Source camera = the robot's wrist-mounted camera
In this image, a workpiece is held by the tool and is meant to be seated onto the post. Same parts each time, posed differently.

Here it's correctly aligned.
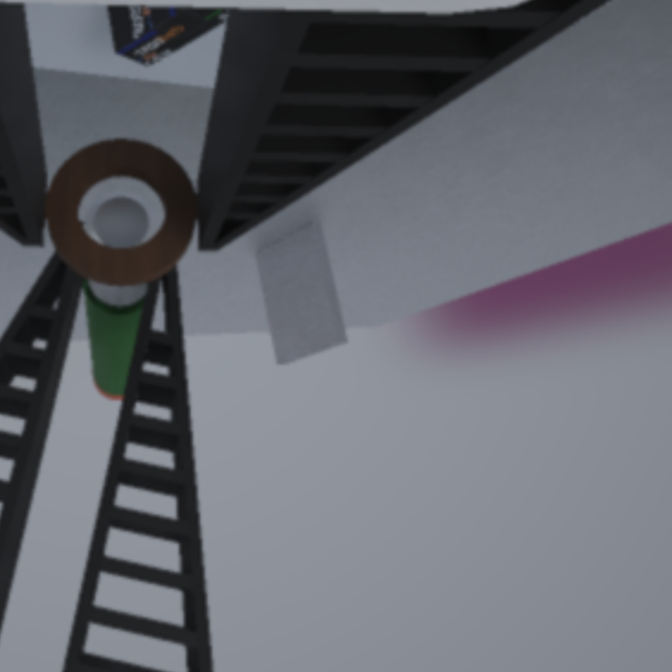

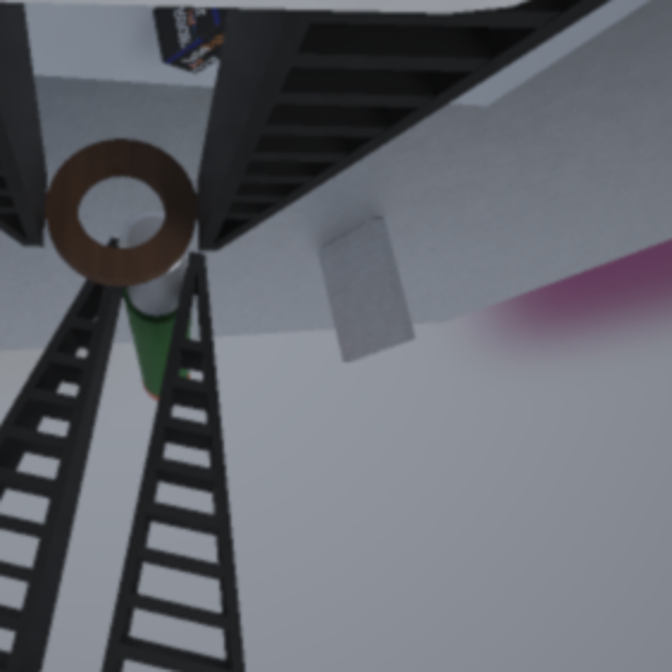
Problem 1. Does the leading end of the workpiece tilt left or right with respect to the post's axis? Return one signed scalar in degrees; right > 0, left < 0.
-4

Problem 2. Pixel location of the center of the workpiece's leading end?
(121, 215)

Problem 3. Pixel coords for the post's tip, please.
(152, 240)

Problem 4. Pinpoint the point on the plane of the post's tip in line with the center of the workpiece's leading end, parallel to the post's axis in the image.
(127, 248)

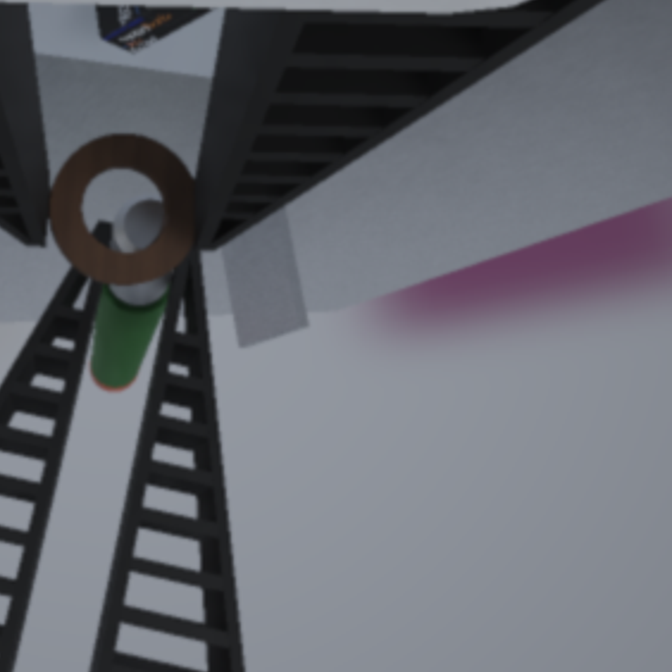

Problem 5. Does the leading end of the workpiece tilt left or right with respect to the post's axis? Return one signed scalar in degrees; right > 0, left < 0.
-10

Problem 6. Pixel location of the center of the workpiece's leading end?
(122, 211)

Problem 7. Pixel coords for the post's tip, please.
(151, 225)

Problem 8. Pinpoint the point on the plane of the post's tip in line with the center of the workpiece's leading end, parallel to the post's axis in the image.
(120, 218)

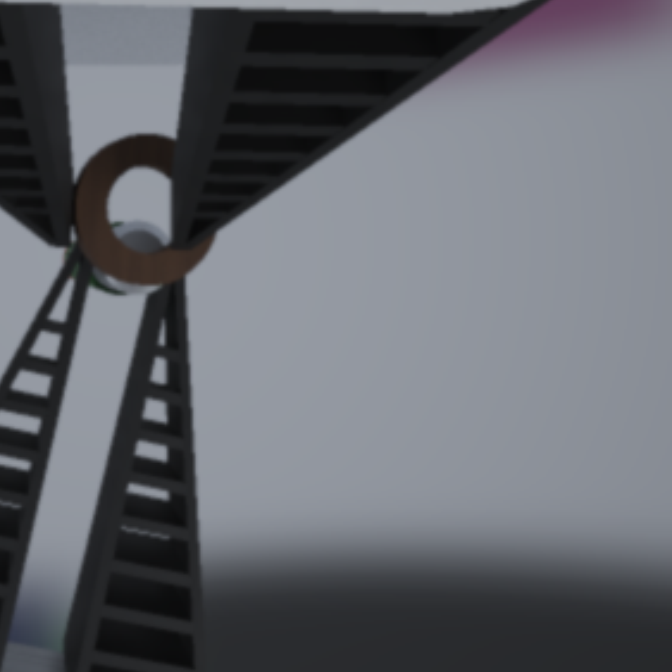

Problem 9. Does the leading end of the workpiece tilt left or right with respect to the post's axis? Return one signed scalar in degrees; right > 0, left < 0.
-12

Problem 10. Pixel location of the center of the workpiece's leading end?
(141, 210)

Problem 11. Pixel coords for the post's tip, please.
(139, 257)

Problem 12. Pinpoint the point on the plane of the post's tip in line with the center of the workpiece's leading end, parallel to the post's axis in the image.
(138, 212)
